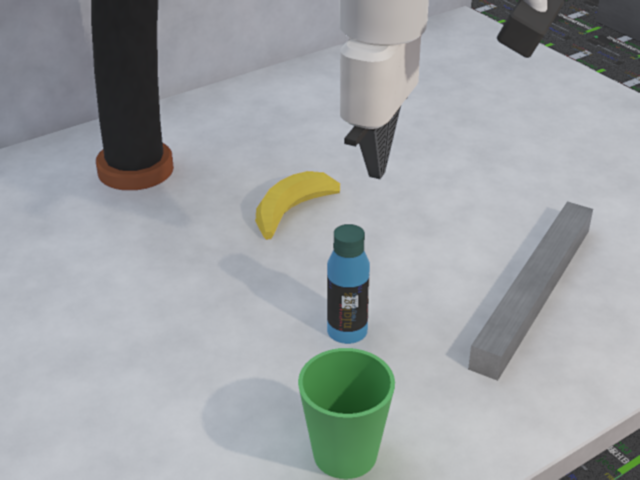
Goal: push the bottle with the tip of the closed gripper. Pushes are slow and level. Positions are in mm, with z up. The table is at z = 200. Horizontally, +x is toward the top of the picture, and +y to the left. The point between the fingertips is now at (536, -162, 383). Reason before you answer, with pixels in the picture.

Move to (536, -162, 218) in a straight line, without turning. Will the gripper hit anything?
Path of the gripper's tip: (377, 174) to (371, 323)
Height above the table: 183 mm to 18 mm
After 103 mm, a finger hits the bottle at (368, 269).
Answer: Yes.
